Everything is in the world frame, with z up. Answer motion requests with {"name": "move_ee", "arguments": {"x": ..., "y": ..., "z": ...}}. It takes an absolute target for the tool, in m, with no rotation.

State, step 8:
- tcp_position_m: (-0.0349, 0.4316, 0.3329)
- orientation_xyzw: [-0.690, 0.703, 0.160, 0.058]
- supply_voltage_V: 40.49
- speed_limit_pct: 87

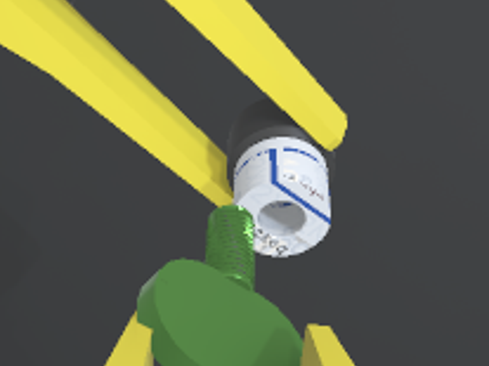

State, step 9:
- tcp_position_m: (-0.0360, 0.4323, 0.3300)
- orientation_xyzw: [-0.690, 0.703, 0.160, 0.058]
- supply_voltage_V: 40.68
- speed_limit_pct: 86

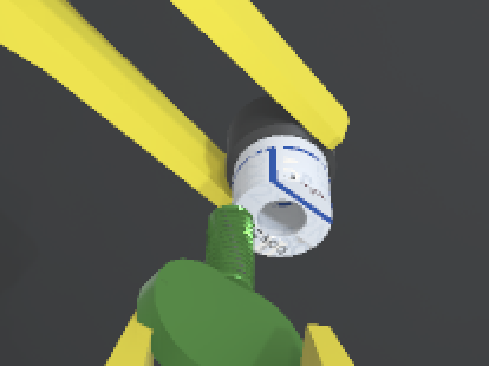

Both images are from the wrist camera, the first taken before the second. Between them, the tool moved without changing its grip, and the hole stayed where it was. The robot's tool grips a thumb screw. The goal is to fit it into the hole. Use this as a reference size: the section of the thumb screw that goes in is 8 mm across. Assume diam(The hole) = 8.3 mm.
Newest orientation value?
[-0.690, 0.703, 0.160, 0.058]
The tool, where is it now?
(-0.0360, 0.4323, 0.3300)
